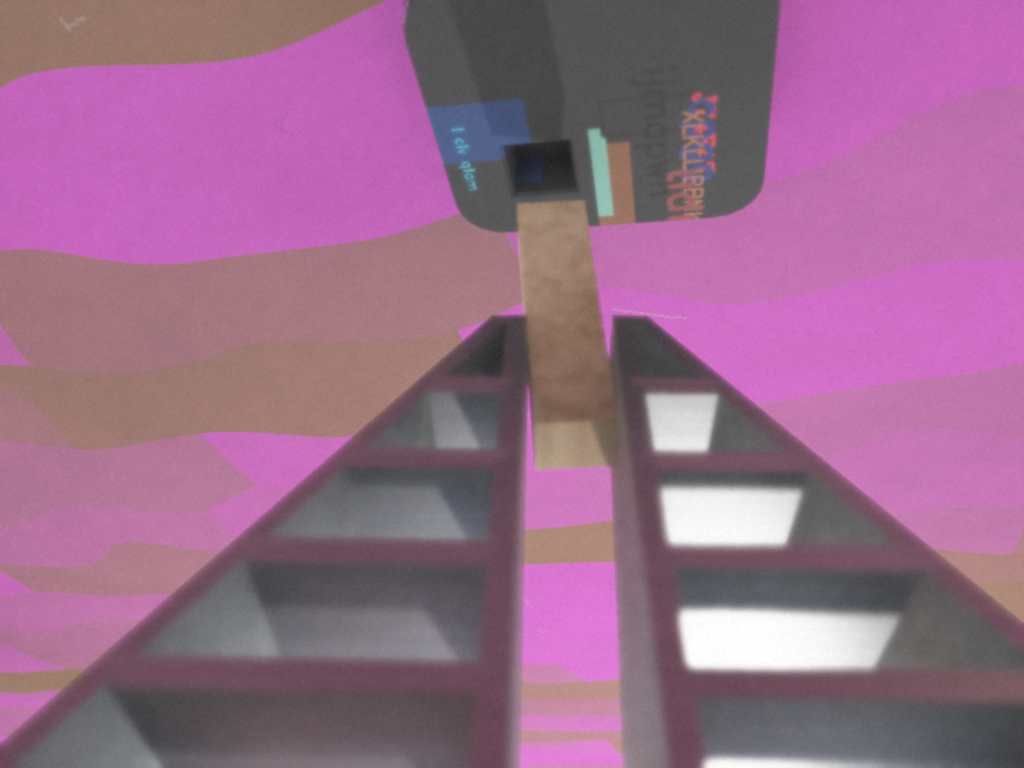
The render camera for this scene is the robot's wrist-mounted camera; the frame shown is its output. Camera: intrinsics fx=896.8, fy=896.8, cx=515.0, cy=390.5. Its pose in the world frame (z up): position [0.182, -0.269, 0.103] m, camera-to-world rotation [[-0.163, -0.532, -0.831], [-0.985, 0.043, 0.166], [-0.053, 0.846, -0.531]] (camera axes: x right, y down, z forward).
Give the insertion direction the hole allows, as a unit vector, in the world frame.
[0.00, 0.00, -1.00]
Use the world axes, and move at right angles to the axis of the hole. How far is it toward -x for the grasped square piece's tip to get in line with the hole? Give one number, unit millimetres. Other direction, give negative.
-1.5
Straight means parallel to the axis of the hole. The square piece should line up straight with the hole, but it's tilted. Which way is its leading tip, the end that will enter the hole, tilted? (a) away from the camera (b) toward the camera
a
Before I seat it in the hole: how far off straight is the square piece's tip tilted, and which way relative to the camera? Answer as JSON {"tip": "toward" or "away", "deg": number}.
{"tip": "away", "deg": 7}
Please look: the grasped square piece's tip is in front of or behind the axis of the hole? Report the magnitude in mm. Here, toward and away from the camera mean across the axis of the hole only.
Behind, 1.3 mm
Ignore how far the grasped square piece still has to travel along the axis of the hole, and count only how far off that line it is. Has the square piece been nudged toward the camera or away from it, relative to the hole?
Away from it
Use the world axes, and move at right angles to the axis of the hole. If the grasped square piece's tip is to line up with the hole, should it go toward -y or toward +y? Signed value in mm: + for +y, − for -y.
1.5
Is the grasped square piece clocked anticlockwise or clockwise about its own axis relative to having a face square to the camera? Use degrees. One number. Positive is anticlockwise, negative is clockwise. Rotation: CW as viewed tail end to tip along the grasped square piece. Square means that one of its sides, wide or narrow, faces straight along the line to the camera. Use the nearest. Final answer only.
-5
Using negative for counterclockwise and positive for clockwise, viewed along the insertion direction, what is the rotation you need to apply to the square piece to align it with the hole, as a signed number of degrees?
-8°
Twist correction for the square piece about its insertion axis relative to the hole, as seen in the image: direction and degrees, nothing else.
counterclockwise 8°
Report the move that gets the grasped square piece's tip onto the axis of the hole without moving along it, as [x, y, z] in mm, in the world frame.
[1.5, 1.5, 0.0]
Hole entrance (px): (540, 169)
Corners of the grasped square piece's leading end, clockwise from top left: (517, 203), (584, 200), (582, 250), (518, 254)
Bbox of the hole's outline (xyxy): [503, 141, 576, 195]
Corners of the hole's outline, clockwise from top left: (503, 147), (569, 141), (576, 190), (514, 195)
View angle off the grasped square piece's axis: 41 degrees
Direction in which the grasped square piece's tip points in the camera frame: [-0.05, -0.77, 0.63]
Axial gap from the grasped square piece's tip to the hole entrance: 9.3 mm
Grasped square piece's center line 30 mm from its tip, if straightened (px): (542, 426)
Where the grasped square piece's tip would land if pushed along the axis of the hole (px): (552, 176)
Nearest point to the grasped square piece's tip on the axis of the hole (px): (537, 220)
